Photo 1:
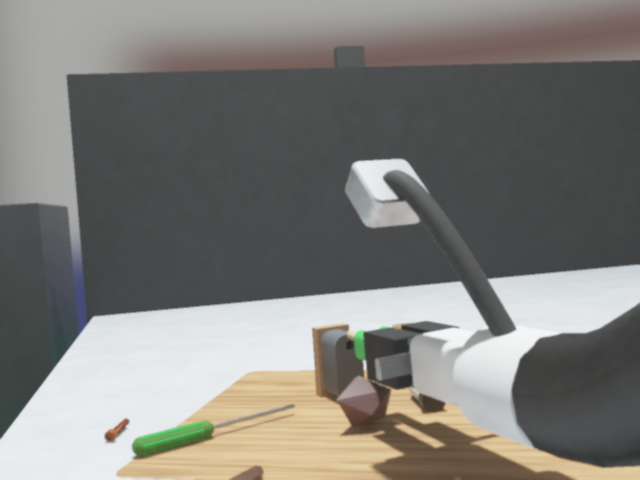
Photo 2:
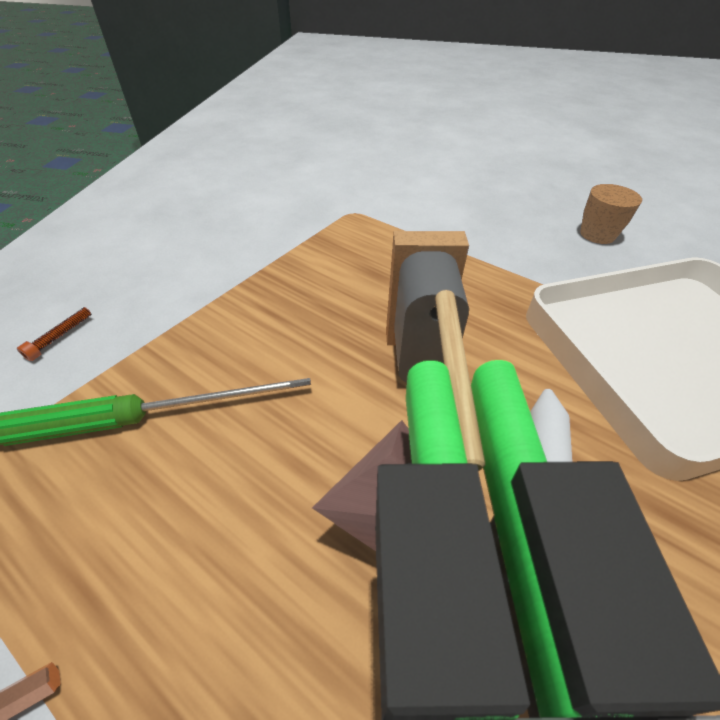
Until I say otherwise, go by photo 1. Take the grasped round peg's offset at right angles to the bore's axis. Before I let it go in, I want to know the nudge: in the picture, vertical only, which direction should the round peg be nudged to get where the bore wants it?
Down

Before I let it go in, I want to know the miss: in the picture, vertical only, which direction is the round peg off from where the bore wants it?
Up

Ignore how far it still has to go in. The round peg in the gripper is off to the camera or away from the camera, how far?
To the camera, 4 mm.
